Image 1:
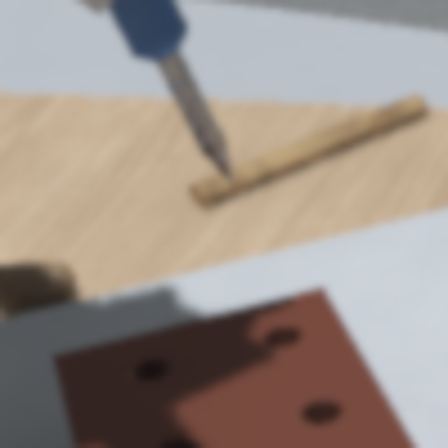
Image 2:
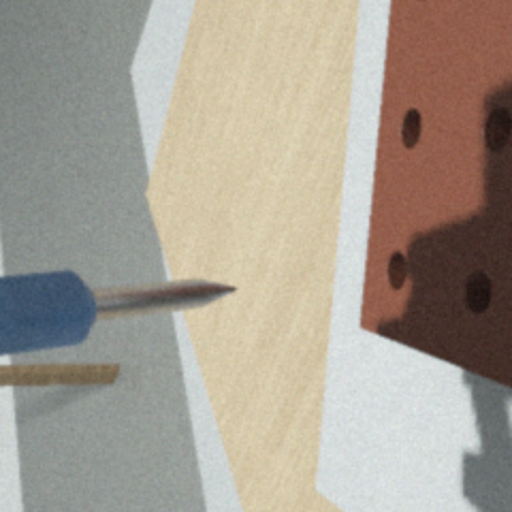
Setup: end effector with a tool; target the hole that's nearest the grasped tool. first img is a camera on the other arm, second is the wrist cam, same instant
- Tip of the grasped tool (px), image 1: (231, 180)
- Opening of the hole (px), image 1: (283, 335)
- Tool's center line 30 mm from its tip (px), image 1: (156, 34)
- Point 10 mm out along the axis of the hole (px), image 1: (276, 289)
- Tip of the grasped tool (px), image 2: (236, 288)
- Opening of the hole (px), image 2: (395, 270)
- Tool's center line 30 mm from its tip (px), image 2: (63, 308)
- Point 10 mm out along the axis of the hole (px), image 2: (346, 268)
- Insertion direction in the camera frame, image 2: [0.89, 0.00, 0.46]
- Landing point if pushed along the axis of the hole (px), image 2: (405, 293)
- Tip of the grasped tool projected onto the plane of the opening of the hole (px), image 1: (256, 331)
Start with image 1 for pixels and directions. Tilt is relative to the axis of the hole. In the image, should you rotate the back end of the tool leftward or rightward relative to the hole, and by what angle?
Rightward, 16°
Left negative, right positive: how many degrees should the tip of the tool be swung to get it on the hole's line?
-16°
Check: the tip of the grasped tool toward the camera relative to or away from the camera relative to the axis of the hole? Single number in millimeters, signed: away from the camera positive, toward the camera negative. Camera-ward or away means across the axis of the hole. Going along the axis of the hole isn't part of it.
2.7
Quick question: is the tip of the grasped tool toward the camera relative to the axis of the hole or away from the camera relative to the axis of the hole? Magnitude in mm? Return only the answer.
Away, 2.7 mm
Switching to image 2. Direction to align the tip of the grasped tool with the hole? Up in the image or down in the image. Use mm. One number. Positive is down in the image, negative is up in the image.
-3.9
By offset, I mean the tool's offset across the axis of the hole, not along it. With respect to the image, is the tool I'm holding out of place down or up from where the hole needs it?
down
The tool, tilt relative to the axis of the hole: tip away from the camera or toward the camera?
Away
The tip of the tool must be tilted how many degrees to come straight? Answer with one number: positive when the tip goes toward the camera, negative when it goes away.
+15°
